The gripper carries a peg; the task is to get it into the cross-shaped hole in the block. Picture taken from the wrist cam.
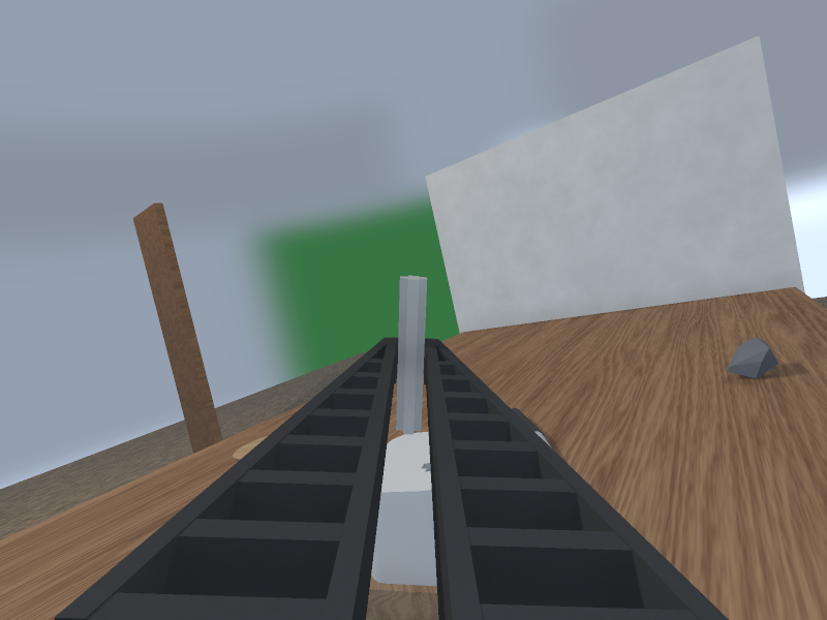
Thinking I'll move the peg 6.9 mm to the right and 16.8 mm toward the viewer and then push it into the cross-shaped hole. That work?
Not yet. That move goes the wrong way. Tilt the peg's upper end 14 deg to the left and 12 deg away from the viewer, pivoting on its tip. Turn it 19 deg clockwise, as seen from its upper end. Move the peg 6.9 mm to the right and 16.8 mm away from the viewer. Then slide it straight in.
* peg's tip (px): (408, 428)
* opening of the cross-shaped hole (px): (433, 465)
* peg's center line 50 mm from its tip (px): (412, 307)
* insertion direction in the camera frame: [0.22, 0.97, 0.05]
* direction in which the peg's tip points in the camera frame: [-0.03, 0.97, 0.23]
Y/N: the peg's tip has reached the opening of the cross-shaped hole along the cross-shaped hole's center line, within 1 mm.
no
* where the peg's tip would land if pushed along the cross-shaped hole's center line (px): (422, 486)
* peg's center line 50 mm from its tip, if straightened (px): (381, 307)
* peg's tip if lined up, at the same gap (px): (421, 412)
